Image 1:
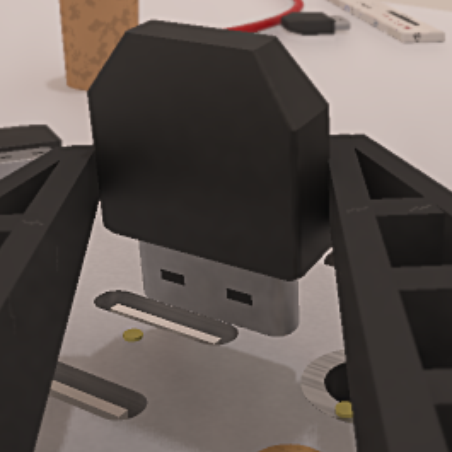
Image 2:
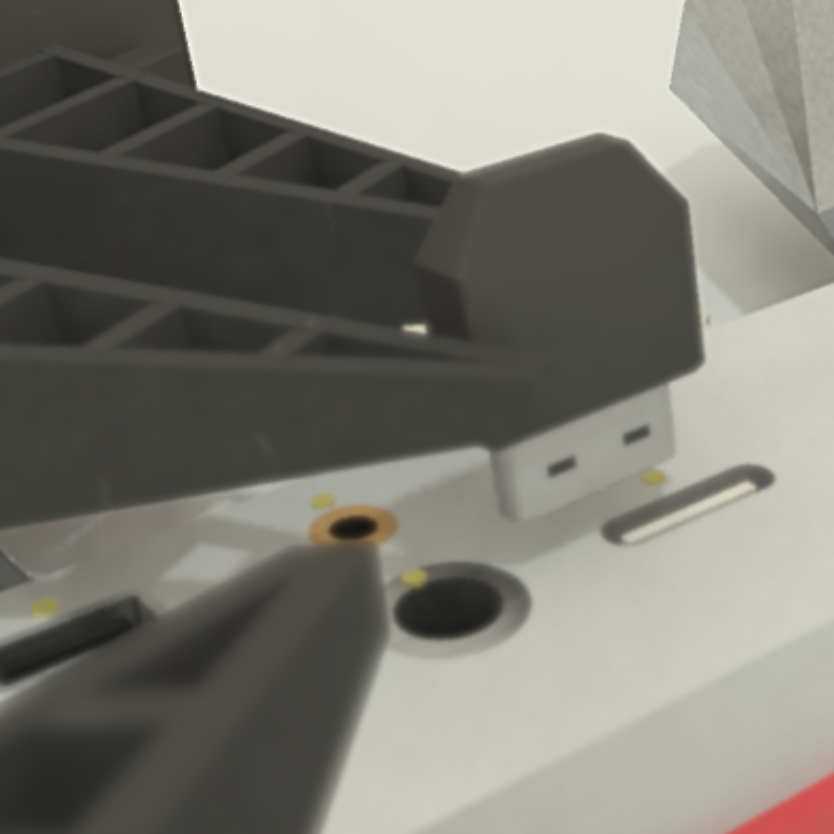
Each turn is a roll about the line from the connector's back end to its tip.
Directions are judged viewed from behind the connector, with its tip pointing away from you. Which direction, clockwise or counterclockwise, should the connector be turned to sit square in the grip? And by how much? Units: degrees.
counterclockwise, 30°

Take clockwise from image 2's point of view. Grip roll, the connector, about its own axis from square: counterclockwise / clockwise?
clockwise

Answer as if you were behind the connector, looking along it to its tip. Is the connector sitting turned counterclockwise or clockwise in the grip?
clockwise

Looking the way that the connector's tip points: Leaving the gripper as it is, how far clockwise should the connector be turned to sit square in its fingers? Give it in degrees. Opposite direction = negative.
-30

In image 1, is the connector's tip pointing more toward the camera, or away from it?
away
